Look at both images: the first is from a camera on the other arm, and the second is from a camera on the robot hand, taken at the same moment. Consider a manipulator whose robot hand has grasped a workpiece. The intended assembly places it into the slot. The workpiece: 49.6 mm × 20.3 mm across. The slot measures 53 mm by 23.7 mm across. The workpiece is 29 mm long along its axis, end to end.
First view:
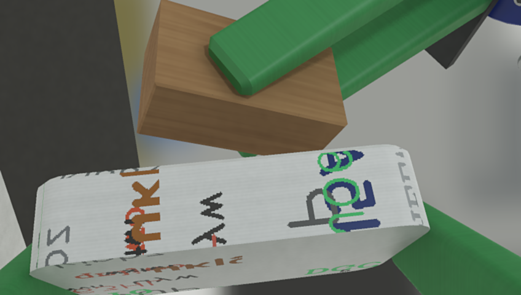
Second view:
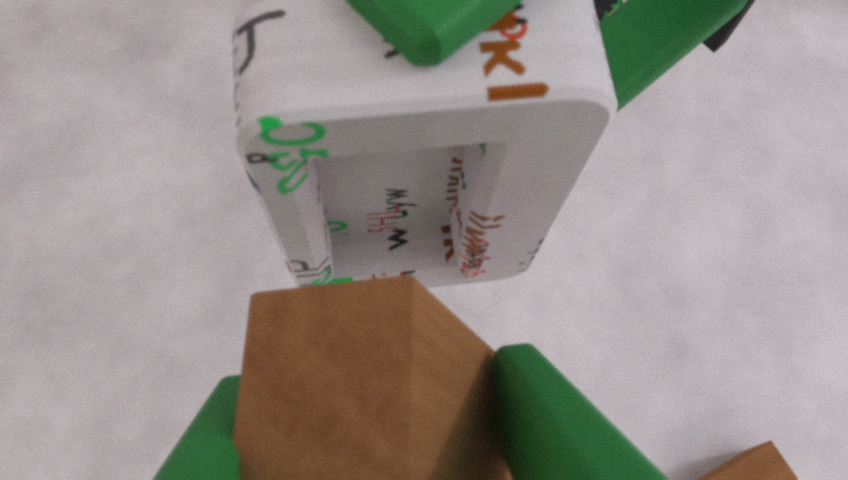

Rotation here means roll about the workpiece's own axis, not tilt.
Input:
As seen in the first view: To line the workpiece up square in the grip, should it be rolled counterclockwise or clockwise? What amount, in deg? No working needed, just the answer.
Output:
22.6° counterclockwise
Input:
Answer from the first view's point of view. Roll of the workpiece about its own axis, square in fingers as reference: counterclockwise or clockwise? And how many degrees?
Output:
22.6° clockwise
